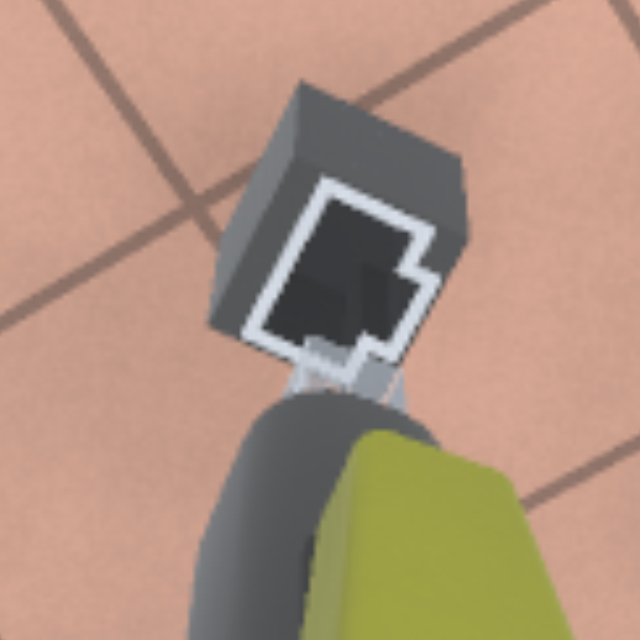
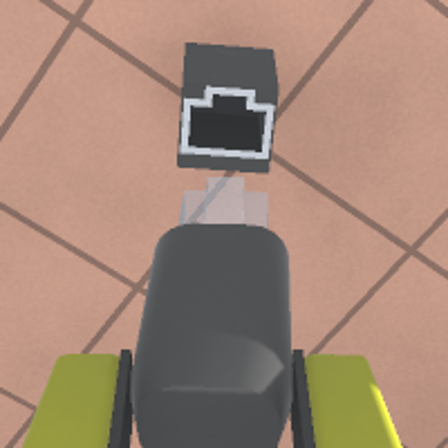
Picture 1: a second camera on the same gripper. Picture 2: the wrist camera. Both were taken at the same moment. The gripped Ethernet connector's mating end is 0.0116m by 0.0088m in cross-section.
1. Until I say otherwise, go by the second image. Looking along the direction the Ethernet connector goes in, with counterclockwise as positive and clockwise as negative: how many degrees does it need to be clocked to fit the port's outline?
-5°
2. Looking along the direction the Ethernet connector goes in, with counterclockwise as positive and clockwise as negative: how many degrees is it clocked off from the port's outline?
5°
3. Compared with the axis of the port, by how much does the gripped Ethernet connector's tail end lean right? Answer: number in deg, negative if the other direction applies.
-3
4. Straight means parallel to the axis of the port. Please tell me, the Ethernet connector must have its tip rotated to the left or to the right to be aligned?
To the left.
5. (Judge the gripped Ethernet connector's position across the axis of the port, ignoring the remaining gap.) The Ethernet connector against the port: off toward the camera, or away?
away
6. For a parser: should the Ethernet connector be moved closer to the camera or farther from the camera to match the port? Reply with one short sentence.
It should be moved closer to the camera.
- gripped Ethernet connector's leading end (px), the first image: (322, 427)
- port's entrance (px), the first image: (337, 282)
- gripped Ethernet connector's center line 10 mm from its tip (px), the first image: (322, 489)
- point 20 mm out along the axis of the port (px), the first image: (333, 390)
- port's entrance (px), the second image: (226, 129)
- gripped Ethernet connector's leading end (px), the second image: (225, 211)
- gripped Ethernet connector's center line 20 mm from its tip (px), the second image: (219, 286)
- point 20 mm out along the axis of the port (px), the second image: (228, 183)
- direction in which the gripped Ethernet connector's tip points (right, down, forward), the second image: [0.05, -0.55, 0.84]
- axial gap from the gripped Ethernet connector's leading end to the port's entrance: 27.3 mm
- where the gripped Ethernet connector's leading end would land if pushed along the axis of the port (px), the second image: (224, 133)
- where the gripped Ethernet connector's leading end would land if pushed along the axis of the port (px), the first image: (329, 274)
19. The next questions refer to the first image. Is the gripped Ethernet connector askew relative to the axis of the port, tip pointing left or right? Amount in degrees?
1° left
